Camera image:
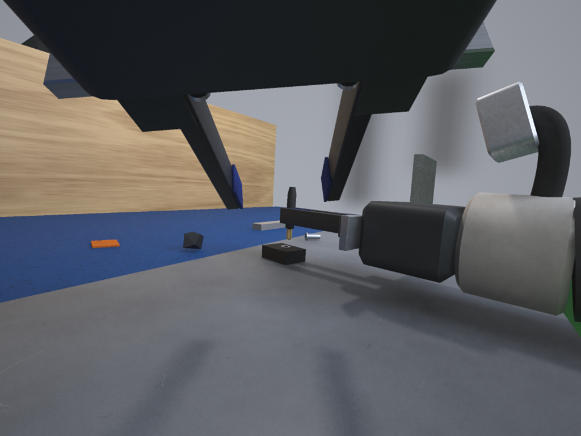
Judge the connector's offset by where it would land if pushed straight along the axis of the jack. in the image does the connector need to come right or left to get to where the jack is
left
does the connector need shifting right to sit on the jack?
no
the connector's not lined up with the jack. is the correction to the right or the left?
to the left
